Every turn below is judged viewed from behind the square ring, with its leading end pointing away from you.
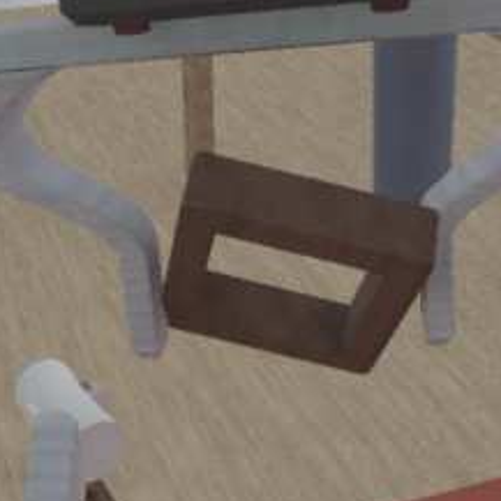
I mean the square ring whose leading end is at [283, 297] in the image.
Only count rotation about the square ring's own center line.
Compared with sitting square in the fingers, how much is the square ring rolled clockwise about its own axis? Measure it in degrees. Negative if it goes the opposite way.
-17

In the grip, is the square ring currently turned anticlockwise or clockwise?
Anticlockwise

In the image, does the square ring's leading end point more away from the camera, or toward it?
Toward
